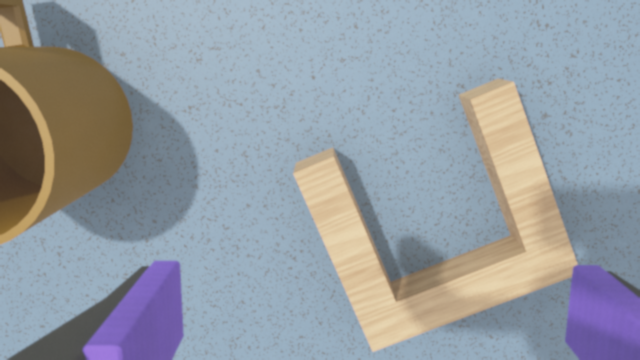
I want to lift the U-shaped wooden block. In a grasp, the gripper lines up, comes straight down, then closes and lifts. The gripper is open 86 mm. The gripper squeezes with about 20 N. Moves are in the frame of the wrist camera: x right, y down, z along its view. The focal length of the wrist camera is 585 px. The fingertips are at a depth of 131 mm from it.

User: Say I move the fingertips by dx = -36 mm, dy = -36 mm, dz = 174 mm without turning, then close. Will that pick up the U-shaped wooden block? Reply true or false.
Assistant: false

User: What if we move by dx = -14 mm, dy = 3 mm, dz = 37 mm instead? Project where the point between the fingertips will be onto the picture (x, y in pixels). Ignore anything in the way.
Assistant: (313, 285)
